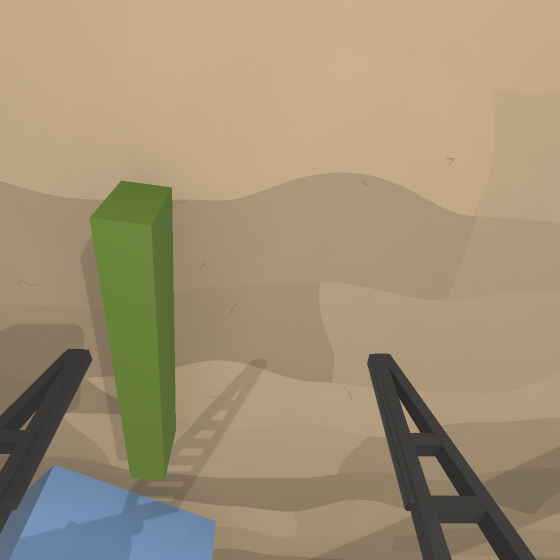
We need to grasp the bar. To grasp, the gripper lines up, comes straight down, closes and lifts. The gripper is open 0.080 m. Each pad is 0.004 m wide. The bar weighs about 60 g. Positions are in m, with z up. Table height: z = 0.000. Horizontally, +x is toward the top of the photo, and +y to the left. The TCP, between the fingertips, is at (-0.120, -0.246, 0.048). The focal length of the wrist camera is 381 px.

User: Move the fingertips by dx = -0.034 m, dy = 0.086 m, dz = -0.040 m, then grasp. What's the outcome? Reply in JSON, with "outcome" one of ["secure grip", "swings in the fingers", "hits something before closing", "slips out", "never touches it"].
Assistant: {"outcome": "hits something before closing"}
